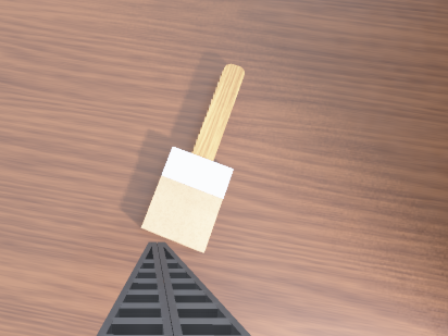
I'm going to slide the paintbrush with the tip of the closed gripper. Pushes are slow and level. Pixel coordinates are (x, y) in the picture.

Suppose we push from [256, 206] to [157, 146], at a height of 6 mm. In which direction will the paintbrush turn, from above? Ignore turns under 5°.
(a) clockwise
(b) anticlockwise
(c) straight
a
